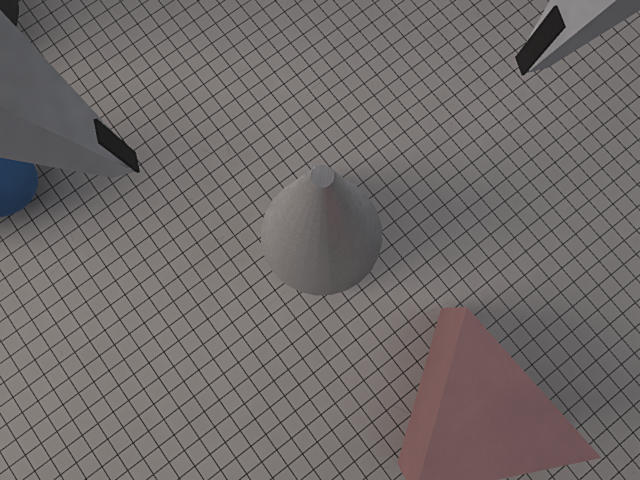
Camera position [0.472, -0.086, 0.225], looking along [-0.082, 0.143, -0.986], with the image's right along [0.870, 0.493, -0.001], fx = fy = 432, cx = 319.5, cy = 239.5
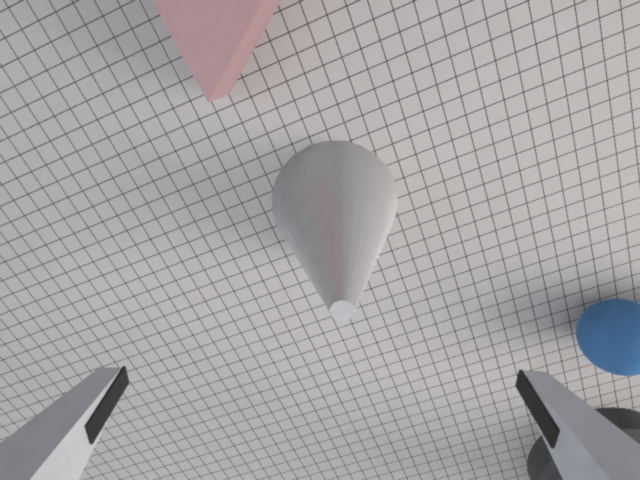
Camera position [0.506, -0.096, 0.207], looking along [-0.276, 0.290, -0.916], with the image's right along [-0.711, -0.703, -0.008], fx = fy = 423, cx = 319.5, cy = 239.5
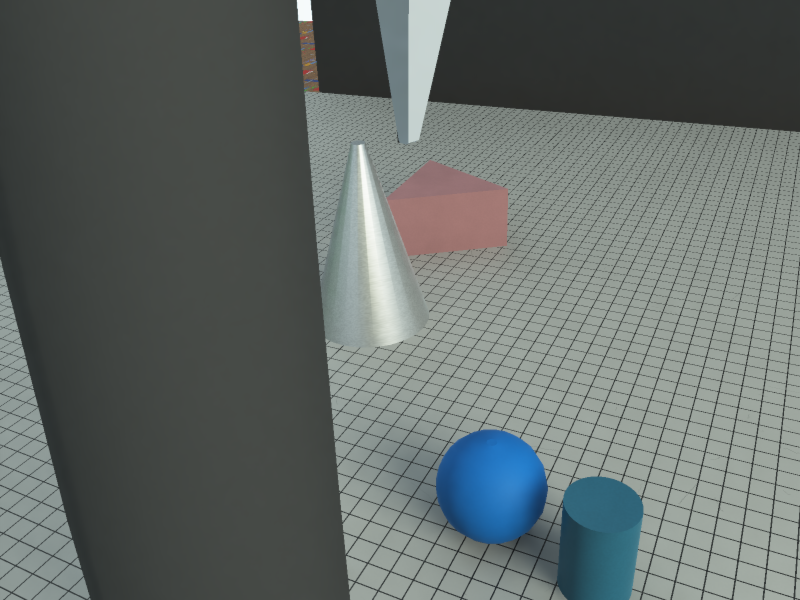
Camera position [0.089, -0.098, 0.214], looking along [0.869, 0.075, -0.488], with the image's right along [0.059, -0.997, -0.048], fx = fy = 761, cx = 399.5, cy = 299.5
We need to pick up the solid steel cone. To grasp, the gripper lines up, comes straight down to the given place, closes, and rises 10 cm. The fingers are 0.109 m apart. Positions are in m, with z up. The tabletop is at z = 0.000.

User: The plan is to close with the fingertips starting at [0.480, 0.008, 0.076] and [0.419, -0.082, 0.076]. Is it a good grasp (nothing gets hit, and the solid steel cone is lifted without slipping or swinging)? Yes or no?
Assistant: No
